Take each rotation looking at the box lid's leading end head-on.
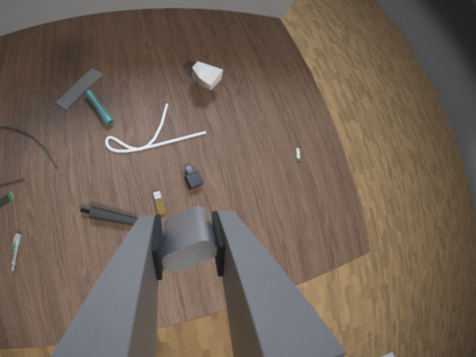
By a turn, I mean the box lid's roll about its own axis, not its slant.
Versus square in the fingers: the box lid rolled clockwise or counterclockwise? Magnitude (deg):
Clockwise, 24°
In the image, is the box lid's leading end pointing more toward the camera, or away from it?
Away
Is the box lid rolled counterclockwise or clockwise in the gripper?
Clockwise
